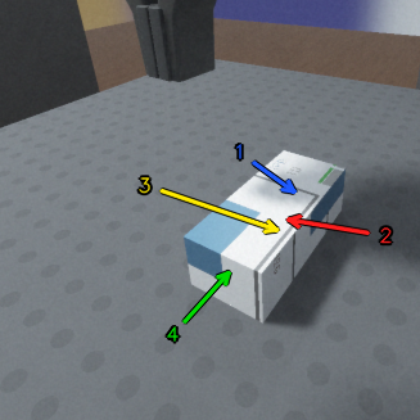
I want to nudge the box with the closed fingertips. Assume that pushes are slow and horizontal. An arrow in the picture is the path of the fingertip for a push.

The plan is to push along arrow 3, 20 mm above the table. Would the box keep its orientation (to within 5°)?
No
